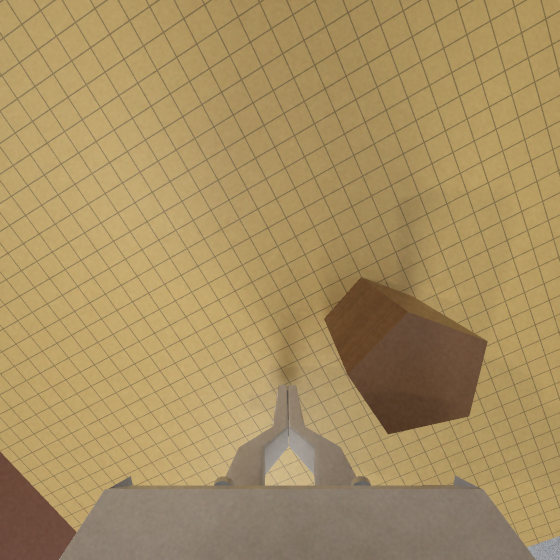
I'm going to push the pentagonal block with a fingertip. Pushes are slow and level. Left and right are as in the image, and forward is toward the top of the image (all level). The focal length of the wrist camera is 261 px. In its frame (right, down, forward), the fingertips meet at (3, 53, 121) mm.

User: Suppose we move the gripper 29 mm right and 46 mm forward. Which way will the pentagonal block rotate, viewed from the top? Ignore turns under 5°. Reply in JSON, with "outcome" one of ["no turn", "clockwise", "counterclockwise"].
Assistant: {"outcome": "clockwise"}

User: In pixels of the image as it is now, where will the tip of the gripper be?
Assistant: (357, 300)

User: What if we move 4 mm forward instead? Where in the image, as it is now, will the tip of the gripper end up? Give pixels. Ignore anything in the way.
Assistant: (287, 388)
